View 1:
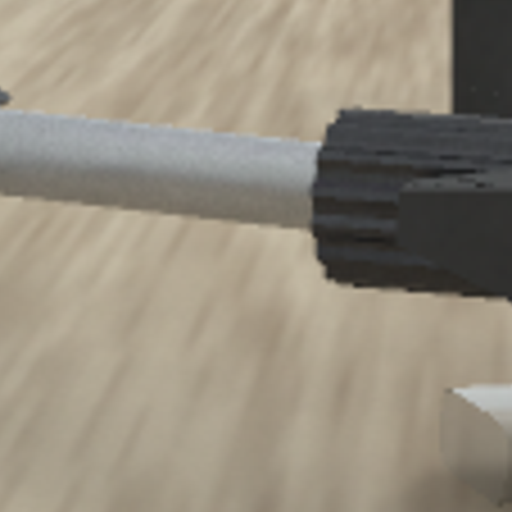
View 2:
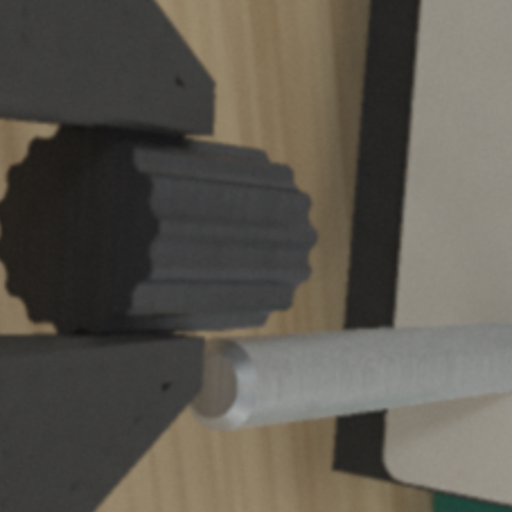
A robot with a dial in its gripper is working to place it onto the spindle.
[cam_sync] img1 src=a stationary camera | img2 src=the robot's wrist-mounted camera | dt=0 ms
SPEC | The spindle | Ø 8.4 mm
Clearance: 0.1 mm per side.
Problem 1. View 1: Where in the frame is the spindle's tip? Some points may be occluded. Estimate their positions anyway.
(385, 194)
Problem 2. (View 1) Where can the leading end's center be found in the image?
(343, 196)
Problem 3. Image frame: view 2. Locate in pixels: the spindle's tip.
(210, 384)
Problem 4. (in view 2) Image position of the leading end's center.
(237, 238)
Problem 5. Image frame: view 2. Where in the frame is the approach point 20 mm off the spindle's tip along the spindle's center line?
(58, 399)
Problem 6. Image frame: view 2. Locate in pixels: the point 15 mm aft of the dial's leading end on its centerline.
(132, 232)
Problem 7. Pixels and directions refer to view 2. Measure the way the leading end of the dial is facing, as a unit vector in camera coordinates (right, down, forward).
[0.60, 0.02, 0.80]
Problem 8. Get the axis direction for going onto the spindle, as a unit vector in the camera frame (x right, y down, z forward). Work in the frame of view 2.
[0.63, 0.02, 0.78]
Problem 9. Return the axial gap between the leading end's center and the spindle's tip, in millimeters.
0.7
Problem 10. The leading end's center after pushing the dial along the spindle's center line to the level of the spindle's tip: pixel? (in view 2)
(241, 238)
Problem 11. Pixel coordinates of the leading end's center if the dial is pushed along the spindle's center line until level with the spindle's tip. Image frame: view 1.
(336, 195)
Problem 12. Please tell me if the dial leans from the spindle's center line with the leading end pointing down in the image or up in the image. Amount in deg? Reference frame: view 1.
2° down
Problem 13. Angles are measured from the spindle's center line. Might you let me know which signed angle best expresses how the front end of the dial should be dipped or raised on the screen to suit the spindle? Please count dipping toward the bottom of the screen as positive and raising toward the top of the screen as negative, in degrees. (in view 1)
-2°
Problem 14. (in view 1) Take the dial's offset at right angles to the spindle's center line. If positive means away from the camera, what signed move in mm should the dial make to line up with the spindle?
+13.3 mm
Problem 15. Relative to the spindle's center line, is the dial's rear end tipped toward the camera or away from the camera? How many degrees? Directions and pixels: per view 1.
1° toward
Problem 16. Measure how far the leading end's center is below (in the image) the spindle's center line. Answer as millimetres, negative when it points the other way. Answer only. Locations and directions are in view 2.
-12.7
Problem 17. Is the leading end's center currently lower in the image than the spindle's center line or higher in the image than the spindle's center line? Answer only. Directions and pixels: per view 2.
Higher
